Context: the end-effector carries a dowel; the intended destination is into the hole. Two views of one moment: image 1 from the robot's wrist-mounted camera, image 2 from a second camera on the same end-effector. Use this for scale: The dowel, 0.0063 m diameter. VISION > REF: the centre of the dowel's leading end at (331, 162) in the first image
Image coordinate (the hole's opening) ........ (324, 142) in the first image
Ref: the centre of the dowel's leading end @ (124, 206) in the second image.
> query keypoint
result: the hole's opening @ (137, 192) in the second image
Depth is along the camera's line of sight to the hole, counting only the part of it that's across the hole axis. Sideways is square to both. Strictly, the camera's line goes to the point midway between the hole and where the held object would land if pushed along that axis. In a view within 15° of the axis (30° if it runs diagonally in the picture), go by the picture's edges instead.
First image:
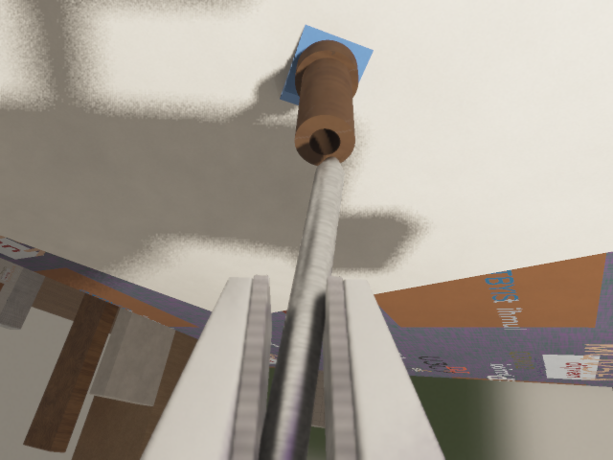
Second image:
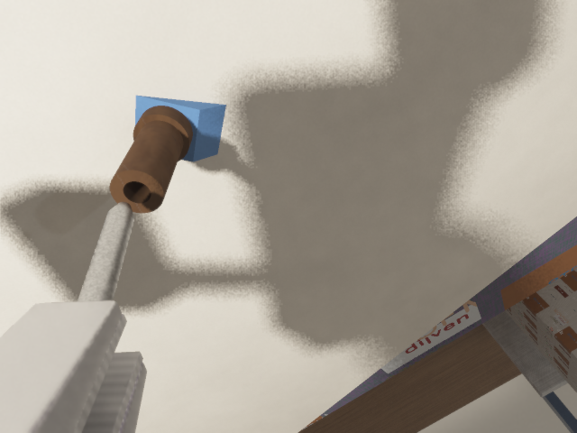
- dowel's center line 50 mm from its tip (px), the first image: (293, 389)
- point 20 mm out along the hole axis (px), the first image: (323, 198)
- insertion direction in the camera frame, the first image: [0.05, -0.71, 0.70]
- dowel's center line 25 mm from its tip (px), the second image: (99, 288)
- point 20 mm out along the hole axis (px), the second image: (113, 242)
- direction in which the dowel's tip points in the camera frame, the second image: [-0.10, -0.69, 0.72]
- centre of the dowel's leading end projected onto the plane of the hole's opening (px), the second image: (133, 187)
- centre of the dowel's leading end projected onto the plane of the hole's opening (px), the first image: (332, 140)
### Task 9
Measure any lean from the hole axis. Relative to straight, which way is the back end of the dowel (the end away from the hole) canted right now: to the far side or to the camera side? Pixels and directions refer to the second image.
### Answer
Far side
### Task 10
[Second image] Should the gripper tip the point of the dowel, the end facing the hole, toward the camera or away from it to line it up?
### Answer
Away from it
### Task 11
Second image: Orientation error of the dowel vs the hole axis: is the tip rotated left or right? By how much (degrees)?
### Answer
left, 6 degrees
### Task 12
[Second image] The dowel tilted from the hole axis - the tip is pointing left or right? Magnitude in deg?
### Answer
left, 6 degrees
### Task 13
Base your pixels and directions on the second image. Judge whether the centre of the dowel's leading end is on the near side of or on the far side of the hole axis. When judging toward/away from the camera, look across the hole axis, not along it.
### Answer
near side
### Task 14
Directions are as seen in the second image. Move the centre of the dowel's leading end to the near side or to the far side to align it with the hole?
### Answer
far side
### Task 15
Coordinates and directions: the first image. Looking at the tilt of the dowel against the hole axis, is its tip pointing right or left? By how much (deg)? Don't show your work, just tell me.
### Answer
right, 6 degrees
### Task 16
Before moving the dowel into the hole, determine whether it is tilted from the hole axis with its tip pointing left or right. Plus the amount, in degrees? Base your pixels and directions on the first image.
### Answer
right, 6 degrees
